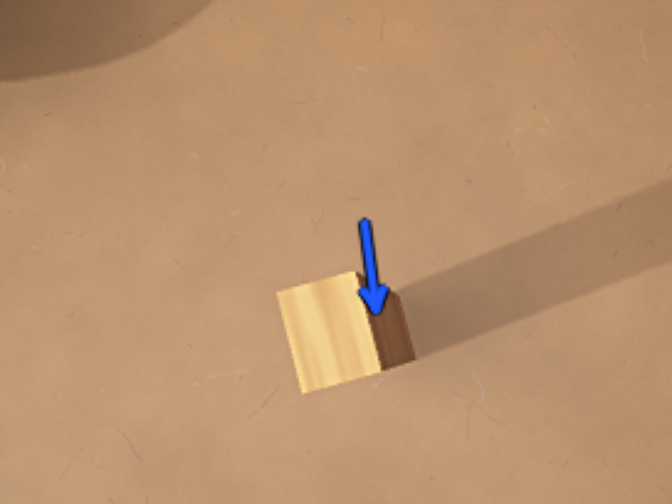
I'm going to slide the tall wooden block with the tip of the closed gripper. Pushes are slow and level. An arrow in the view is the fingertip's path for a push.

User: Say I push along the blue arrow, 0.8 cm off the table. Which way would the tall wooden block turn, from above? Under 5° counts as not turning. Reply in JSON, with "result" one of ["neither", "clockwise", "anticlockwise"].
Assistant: {"result": "neither"}
